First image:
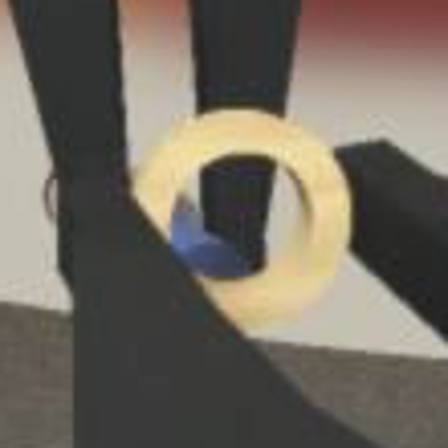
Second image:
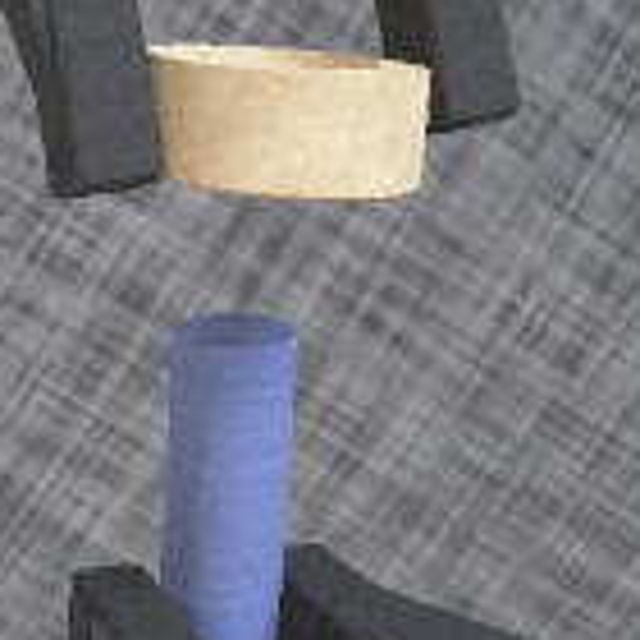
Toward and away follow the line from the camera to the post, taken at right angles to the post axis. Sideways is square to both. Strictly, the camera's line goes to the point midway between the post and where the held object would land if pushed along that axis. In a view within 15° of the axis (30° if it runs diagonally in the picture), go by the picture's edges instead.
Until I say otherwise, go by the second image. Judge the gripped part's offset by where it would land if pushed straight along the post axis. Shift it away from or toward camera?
Away
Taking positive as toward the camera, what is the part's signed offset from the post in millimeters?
+8.3 mm
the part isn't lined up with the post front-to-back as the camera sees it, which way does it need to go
back, away from the camera
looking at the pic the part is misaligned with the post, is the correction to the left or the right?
to the left
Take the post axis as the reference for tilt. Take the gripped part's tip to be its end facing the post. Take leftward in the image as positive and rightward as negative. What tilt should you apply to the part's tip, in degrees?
-5.0°
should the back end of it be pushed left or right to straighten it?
left
